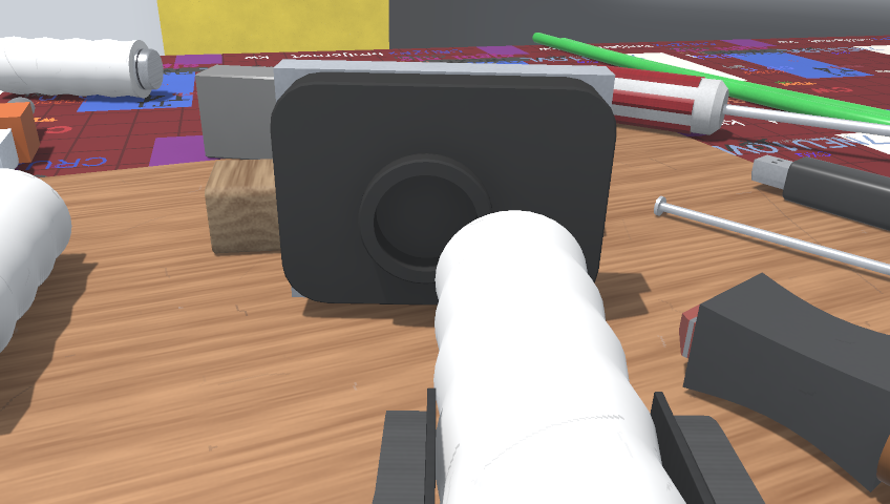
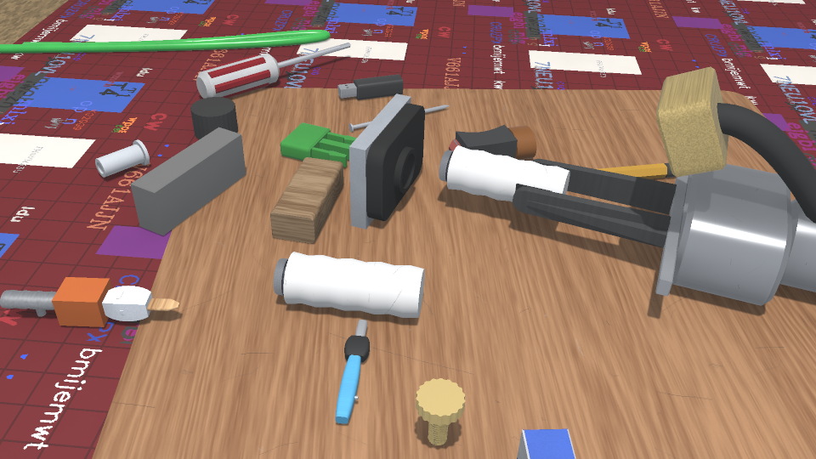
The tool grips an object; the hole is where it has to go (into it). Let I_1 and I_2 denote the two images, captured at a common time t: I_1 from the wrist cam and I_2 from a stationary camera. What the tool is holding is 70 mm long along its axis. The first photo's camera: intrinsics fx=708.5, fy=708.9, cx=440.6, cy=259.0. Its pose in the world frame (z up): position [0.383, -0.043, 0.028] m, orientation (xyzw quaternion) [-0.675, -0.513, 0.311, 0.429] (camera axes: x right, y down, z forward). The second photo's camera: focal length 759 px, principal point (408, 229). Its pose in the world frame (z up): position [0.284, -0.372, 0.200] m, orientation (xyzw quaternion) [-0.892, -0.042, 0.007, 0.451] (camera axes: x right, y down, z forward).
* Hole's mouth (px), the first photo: (425, 224)
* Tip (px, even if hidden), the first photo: (507, 264)
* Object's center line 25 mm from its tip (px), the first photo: (522, 341)
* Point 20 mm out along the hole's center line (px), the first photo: (423, 271)
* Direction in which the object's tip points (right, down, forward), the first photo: [0.00, -0.44, 0.90]
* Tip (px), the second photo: (443, 165)
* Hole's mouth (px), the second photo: (408, 171)
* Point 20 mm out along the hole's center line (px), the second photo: (442, 178)
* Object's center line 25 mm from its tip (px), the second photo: (485, 174)
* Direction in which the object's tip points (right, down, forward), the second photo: [-0.93, -0.23, 0.27]
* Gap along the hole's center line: 16 mm
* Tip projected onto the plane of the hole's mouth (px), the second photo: (417, 159)
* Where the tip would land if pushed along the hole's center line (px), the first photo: (501, 228)
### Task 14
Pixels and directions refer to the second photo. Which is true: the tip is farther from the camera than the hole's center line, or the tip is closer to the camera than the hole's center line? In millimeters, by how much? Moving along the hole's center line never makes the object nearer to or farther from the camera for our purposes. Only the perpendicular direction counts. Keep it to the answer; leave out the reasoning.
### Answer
13 mm farther
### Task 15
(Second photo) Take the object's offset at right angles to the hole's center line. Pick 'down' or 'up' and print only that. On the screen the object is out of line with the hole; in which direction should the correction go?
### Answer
down
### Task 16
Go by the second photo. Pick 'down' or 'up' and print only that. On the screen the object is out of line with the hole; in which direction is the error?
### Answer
up
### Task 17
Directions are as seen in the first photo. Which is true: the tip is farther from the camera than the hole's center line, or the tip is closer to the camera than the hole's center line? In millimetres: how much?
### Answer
2 mm farther
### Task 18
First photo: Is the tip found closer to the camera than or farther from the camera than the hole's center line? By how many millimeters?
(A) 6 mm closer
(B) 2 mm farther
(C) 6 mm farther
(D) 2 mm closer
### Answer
B
